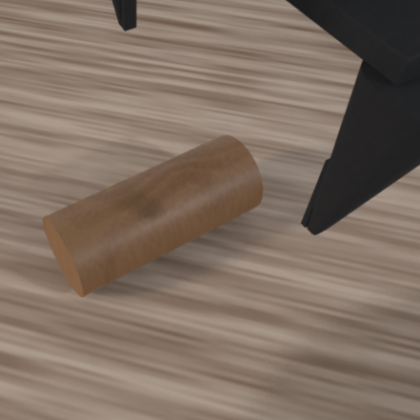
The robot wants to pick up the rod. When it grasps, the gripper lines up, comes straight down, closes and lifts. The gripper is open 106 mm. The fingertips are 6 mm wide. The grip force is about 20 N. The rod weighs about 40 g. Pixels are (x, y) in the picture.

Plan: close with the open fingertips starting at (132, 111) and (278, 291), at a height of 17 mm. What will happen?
It's held firmly, and lifts cleanly.
